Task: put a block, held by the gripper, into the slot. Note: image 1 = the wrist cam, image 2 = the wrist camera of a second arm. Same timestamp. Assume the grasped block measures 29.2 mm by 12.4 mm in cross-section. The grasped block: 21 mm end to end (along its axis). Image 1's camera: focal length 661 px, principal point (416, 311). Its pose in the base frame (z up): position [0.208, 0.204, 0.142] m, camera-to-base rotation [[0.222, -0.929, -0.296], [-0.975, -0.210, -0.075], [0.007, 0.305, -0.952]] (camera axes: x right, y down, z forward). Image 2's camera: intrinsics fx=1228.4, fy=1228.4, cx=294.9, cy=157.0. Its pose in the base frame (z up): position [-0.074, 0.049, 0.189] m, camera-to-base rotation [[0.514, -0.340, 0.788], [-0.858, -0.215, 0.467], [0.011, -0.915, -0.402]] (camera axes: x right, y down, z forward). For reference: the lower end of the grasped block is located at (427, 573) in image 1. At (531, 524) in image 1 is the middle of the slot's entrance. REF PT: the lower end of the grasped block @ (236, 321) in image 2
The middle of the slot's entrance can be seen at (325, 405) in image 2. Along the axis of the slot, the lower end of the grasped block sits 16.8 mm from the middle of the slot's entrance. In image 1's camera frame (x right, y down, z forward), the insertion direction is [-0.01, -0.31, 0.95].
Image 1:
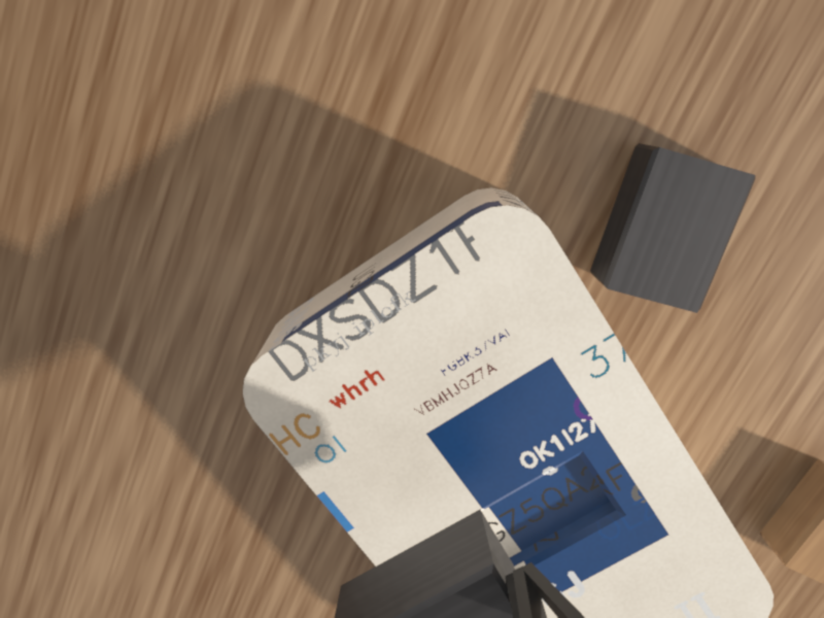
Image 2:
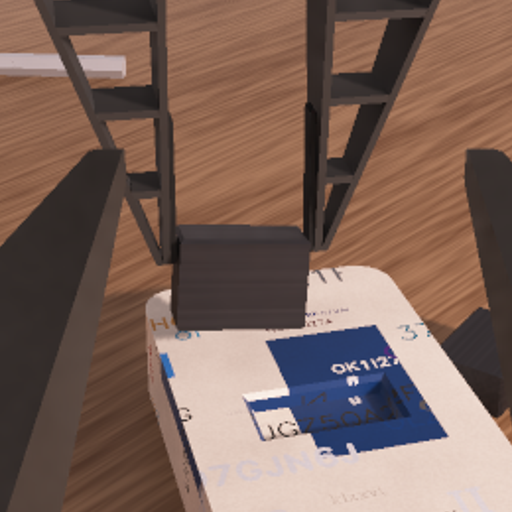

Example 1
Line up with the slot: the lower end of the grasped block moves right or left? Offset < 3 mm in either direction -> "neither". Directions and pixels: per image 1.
right
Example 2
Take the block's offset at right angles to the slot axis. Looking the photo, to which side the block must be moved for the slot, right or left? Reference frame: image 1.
Right
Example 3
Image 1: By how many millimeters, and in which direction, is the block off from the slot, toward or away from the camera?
5.4 mm toward the camera
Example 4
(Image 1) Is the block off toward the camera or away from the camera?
toward the camera
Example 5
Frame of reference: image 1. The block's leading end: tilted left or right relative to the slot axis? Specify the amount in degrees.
2 degrees left
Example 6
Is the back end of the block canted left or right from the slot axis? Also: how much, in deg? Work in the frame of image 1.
2 degrees right
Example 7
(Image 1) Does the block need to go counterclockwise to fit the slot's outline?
Yes
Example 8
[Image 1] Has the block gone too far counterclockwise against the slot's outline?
No
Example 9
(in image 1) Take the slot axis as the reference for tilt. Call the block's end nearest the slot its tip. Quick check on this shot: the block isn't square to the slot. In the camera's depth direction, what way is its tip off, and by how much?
Away from the camera, 11°
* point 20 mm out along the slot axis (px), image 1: (550, 592)
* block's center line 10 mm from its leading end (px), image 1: (428, 603)
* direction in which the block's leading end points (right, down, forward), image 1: [0.00, -0.12, 0.99]
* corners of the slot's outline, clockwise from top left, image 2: (248, 396), (381, 376), (404, 414), (265, 436)
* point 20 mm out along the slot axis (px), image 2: (327, 330)
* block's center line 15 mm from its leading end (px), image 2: (240, 258)
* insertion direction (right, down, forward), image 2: [-0.01, 0.92, 0.40]
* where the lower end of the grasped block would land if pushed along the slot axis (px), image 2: (237, 383)
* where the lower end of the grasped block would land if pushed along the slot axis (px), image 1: (425, 517)
